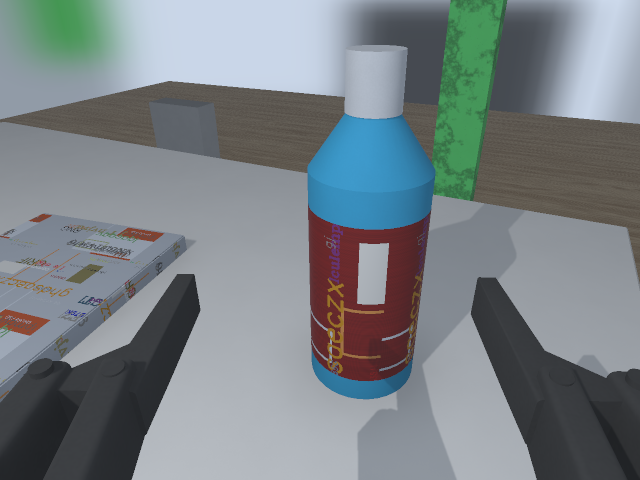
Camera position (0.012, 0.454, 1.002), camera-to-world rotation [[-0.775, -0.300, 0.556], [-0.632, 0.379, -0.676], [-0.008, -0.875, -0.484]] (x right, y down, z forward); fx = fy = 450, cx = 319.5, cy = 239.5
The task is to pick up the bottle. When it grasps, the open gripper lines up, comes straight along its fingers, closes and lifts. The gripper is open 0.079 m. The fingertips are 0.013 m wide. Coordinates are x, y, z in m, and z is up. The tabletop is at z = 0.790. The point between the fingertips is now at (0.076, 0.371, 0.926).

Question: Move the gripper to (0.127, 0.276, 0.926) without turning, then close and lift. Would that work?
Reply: Yes.

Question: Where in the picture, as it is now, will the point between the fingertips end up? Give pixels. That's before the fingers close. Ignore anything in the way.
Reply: (369, 168)
